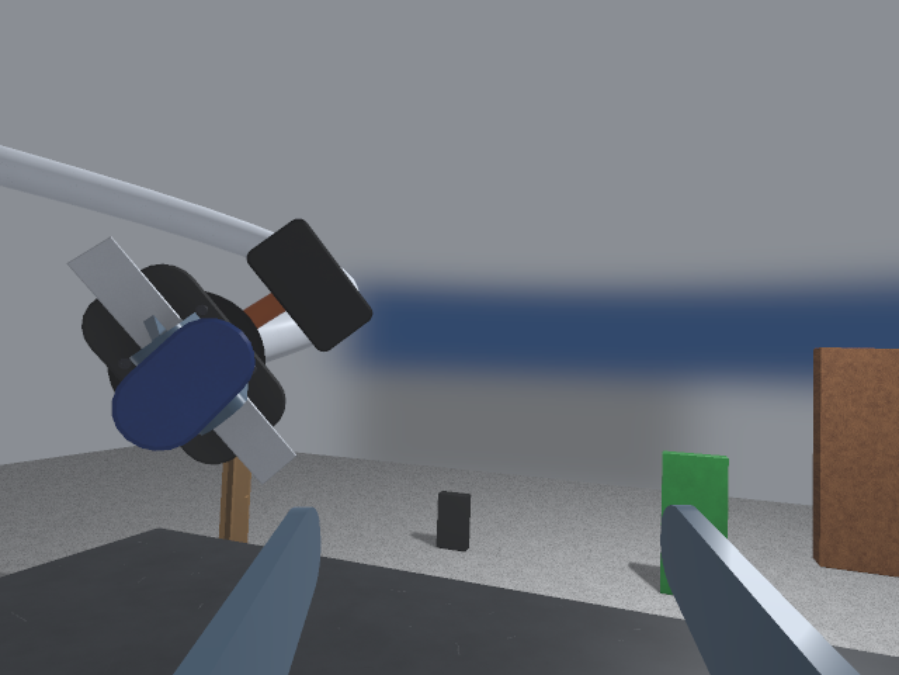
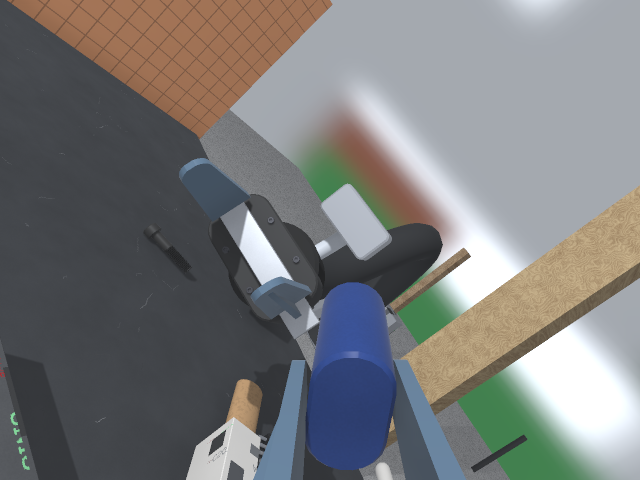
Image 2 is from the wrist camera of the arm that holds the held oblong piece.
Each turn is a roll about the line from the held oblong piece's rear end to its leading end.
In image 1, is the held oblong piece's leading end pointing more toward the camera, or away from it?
toward

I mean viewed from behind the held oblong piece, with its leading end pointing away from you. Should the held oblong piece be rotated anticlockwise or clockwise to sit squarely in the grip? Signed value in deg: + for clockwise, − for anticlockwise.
-7
